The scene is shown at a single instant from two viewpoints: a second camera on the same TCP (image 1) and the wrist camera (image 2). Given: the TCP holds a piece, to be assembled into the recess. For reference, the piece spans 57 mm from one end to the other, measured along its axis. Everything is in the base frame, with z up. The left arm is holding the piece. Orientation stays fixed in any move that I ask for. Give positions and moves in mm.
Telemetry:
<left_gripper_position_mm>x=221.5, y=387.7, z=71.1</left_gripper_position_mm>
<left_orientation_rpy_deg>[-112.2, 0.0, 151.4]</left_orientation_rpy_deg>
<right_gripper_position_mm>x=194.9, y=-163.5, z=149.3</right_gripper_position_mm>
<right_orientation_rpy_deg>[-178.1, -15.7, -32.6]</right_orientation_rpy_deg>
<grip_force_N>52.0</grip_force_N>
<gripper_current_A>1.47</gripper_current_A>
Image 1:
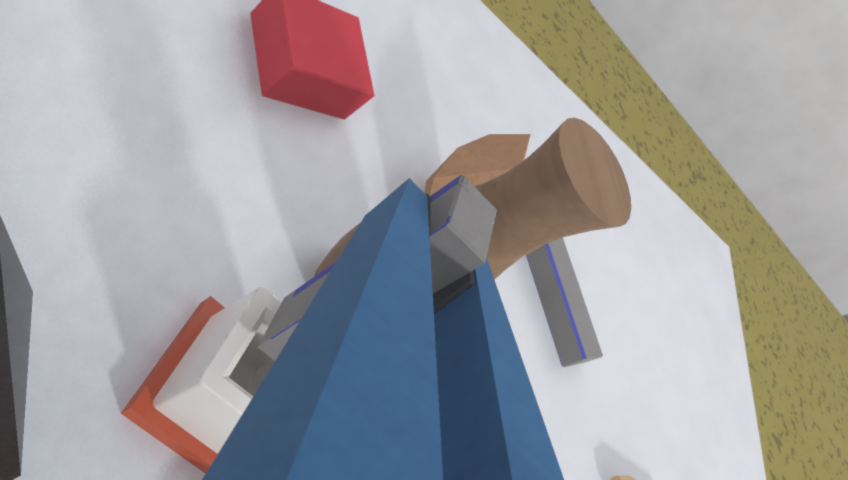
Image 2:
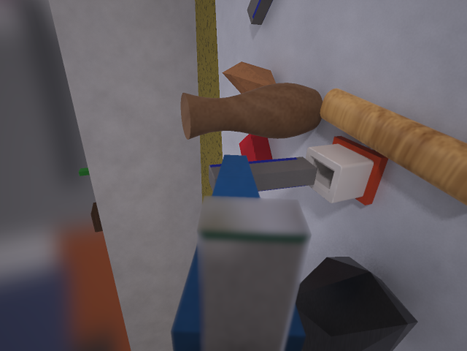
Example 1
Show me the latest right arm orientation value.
[-178.1, -15.7, -32.6]
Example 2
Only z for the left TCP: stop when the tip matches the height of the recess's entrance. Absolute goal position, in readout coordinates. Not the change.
x=221.5, y=387.7, z=68.9
